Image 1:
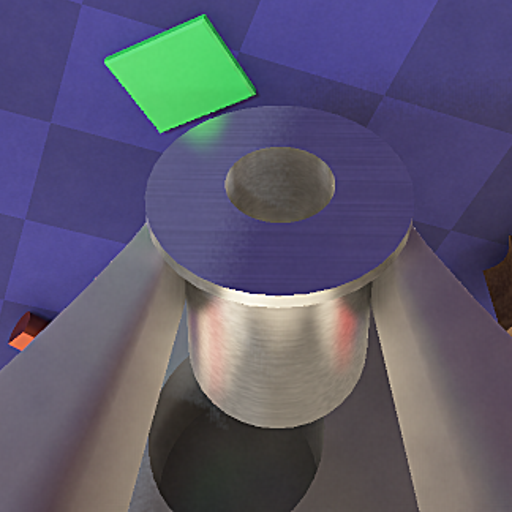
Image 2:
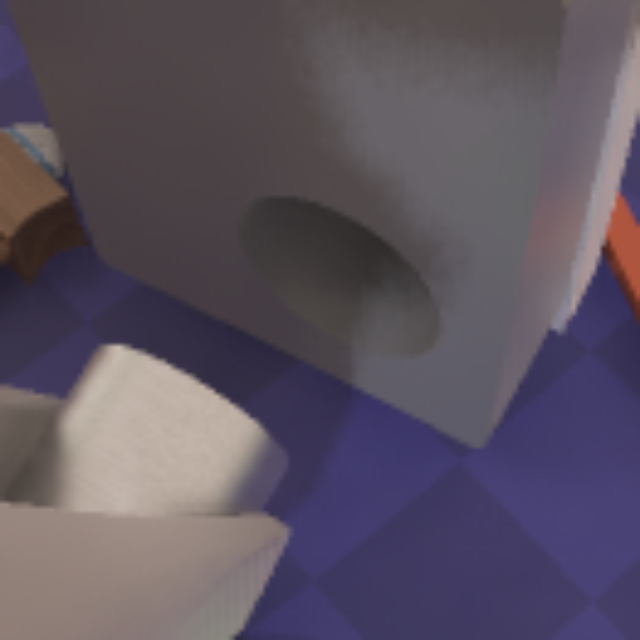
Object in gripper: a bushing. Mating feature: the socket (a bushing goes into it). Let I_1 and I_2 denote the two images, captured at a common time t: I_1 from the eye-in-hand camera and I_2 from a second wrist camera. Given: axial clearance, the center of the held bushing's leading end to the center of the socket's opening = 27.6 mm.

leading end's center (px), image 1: x=278, y=334
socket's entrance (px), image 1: x=237, y=424
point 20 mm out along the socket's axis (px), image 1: x=235, y=364
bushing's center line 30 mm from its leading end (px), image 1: x=280, y=197
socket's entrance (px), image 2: x=337, y=280
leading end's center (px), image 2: x=192, y=407
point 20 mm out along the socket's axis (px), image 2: x=267, y=386
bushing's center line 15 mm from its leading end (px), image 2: x=136, y=498
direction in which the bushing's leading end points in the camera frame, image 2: [0.53, -0.84, 0.13]
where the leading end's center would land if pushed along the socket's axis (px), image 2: x=292, y=263
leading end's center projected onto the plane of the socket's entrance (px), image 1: x=276, y=419
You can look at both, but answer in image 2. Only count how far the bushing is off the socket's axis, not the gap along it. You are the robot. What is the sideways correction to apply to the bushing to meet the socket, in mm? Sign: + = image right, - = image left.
+6.9 mm
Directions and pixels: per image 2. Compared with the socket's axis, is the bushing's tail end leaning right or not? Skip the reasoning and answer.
yes
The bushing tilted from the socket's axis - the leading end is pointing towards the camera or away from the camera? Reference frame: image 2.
towards
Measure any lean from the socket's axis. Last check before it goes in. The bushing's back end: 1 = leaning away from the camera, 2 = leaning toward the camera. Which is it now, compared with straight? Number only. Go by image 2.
1
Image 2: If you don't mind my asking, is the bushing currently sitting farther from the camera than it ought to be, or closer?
farther
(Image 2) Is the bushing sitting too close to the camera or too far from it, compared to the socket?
Too far
